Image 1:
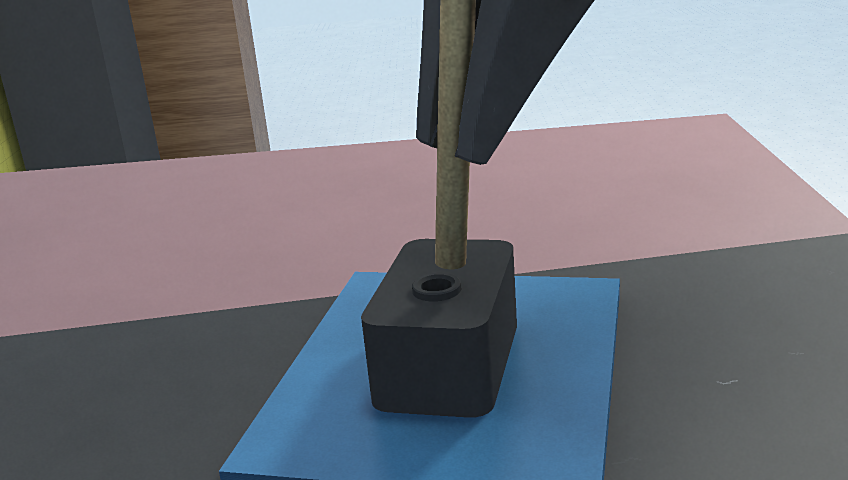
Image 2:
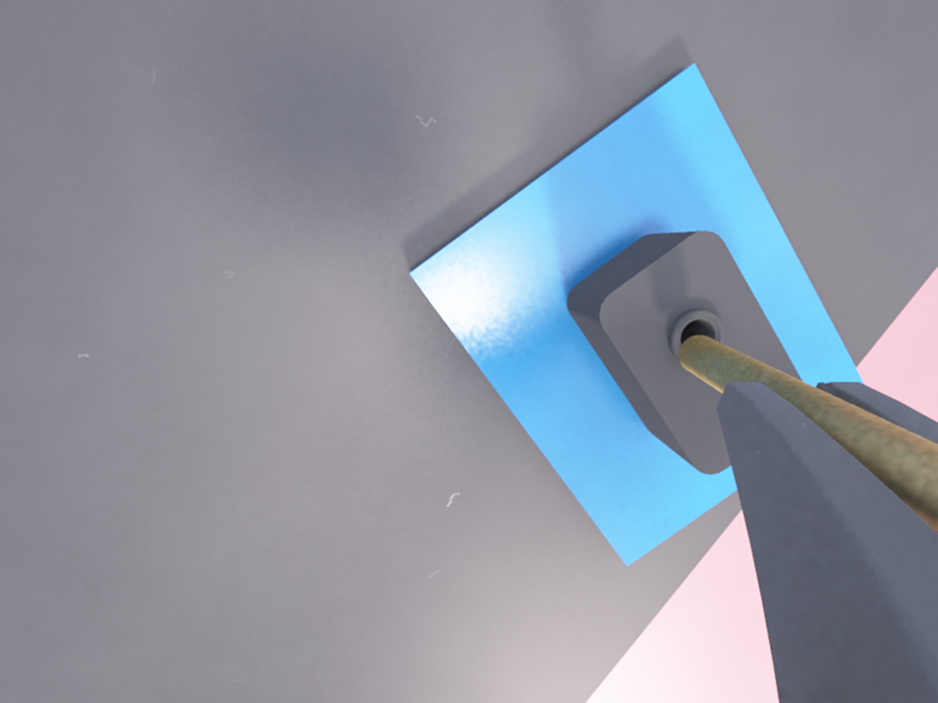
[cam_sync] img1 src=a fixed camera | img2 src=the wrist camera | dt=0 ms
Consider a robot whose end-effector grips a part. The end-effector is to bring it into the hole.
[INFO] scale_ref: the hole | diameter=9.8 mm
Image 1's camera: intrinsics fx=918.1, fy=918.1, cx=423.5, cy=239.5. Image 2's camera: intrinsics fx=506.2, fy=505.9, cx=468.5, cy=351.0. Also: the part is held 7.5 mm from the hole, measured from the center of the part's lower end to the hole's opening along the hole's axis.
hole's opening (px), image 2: [699, 338]
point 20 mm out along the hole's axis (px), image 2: [747, 353]
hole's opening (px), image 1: [436, 282]
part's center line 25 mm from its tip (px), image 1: [452, 186]
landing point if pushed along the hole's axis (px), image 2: [682, 347]
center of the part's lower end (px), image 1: [450, 262]
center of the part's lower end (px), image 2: [697, 353]
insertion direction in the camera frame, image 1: [0.08, 0.92, 0.39]
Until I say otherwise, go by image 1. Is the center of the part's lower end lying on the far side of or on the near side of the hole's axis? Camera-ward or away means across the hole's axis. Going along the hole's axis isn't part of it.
near side
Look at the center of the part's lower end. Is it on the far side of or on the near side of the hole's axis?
near side
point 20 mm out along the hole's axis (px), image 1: [431, 223]
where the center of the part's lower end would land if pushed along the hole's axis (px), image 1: [452, 284]
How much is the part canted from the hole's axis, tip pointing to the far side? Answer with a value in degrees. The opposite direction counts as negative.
2.9
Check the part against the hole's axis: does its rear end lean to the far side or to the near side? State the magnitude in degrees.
2.9 degrees to the near side
